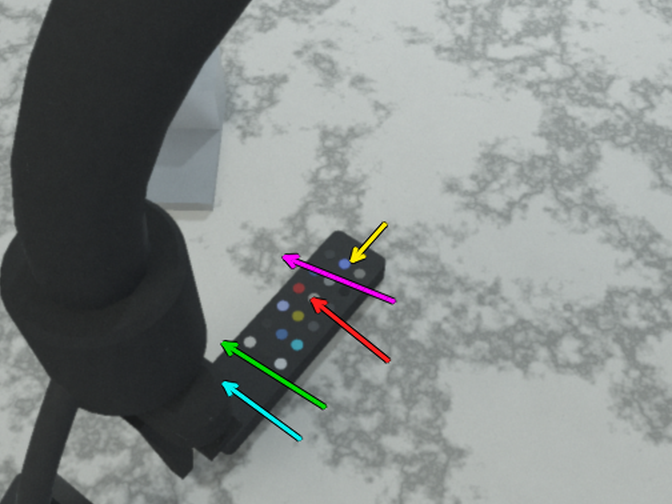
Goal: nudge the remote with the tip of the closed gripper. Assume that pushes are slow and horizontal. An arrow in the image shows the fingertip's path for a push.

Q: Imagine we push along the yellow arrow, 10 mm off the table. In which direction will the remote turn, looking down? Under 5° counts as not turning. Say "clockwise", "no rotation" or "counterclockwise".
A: no rotation
